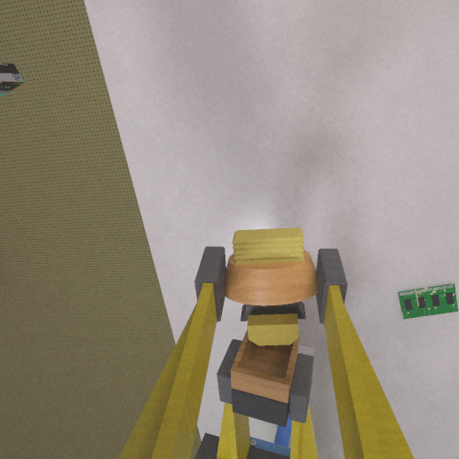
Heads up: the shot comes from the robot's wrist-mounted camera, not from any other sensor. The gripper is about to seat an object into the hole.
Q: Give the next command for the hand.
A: Swing the object's rear end 5° to the right and 5° toward the viewer, pivoting on its leading end. Twist it 14° clockwise, as seen from its rear end. Move the object 3.6 mm to the left and 1.8 mm away from the viewer. Then push it straight in.
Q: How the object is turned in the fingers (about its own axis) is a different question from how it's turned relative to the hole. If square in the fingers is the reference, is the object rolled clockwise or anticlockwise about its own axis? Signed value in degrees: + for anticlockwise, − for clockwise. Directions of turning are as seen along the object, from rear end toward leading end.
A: 0
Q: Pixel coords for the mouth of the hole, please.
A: (267, 352)
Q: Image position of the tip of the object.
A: (274, 333)
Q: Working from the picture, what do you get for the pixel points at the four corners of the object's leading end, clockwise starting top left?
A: (260, 323), (288, 322), (290, 344), (258, 345)
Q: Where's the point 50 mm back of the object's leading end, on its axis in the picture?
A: (269, 252)
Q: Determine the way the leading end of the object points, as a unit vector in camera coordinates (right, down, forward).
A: [0.06, 0.93, 0.37]
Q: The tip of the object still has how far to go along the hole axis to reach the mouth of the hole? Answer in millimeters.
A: 17.3 mm
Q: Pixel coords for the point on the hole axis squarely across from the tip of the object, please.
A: (267, 330)
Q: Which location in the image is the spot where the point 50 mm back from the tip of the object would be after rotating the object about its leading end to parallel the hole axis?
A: (277, 258)
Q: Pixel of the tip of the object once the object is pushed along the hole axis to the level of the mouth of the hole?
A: (273, 355)
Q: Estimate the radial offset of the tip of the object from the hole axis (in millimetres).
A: 4.1 mm
